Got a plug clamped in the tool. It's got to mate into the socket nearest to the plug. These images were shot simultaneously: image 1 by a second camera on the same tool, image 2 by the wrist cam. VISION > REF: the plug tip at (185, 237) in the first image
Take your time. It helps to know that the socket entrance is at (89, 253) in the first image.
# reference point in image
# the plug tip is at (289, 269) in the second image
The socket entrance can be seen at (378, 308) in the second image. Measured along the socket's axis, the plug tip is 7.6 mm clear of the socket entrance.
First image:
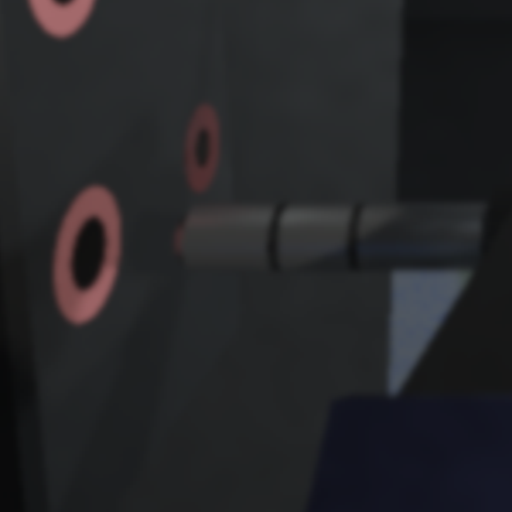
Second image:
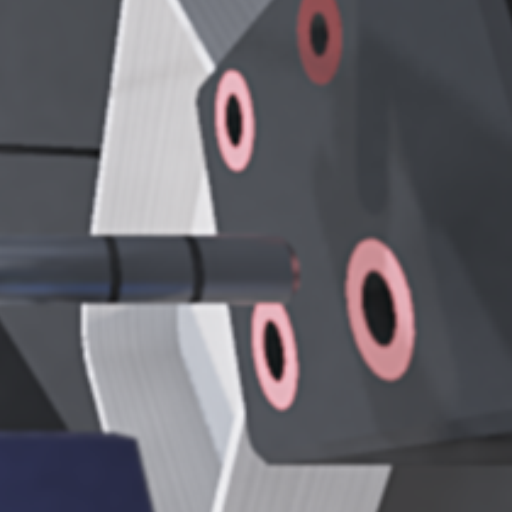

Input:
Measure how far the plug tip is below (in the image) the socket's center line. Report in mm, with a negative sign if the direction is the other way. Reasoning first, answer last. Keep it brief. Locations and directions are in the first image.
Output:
Tip at (185, 237), socket at (89, 253)
Gap along the axis ≈ 7.6 mm
Pushed straight in, it lands at (107, 237)
Its miss has a component of 15.9 px toward the top of the picture
Scale that way ≈ 11.03 px/mm
Offset = 15.9 / 11.03 = 1.4 mm
=> -1.4
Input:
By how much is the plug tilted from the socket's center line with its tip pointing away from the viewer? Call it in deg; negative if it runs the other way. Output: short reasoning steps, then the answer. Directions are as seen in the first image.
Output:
If it were straight, the plug would be seen about 68° from end-on
It's seen about 68° from end-on
Its rear end leans 68 - 68 = 0°
=> 0
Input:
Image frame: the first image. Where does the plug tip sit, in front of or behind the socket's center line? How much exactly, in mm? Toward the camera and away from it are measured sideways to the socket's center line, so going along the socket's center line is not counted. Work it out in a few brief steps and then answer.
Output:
The first image: tip at (185, 237), socket at (89, 253)
The second image: tip at (289, 269), socket at (378, 308)
Let g be the gap along the axis, d the offset away from the first image's camera, and s the offset downward in the first image
s ≈ -1.4 mm
In the first image it looks 8.2 mm out along the axis: 0.9 g + 0.43 d = 8.2
In the second image it looks -3.5 mm across the axis (down is positive): -0.96 d + 0.28 s = -3.5
Solving: g = 7.6 mm, d = 3.2 mm
=> 3.2 mm behind
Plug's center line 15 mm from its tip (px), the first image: (339, 237)
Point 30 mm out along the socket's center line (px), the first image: (409, 253)
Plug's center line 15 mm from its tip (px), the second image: (128, 269)
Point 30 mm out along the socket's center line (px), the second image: (52, 308)
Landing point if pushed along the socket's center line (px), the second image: (370, 269)
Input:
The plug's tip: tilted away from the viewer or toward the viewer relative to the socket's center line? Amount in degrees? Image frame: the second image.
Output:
0°
